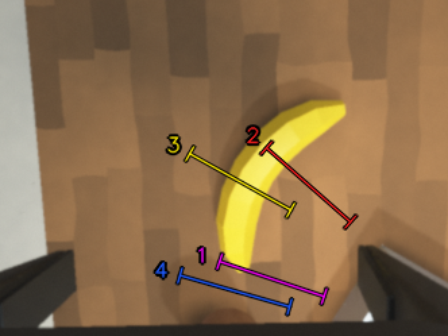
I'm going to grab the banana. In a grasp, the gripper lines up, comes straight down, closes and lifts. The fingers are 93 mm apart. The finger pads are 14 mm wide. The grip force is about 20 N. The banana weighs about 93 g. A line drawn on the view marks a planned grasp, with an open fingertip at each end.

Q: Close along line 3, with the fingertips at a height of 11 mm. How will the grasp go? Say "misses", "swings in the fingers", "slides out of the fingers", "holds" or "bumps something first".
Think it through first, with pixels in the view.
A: Open fingertips: (189, 153) and (290, 209)
Way in: clear.
The fingers overlap it by 18 mm from their tips.
Width at the pads: 33 mm
Once gripped, the pads press on it head-on.
Weight: about 93 g
Center of mass: (263, 175), 16 mm horizontally from the middle of where it's gripped
The pads can hold that.
Answer: holds
